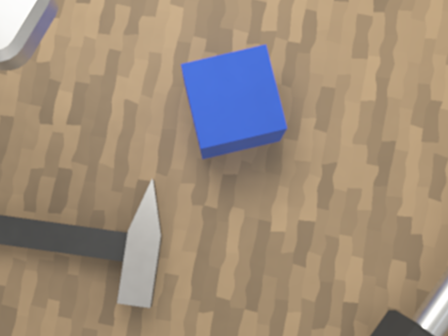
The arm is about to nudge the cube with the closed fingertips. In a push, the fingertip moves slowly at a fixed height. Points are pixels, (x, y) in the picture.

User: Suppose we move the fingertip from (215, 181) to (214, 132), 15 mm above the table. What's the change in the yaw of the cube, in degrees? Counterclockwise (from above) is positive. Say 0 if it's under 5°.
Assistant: -27
